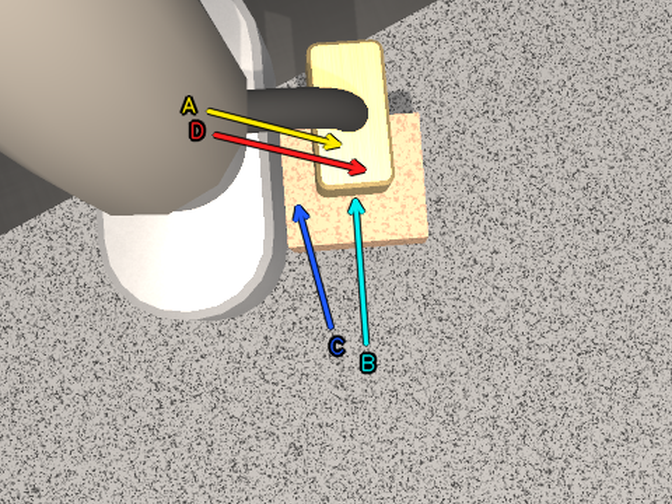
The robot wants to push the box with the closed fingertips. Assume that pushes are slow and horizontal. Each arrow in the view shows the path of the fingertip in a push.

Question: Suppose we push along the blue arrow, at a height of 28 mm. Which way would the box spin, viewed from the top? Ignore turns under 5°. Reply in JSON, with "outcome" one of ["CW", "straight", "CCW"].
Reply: {"outcome": "CW"}
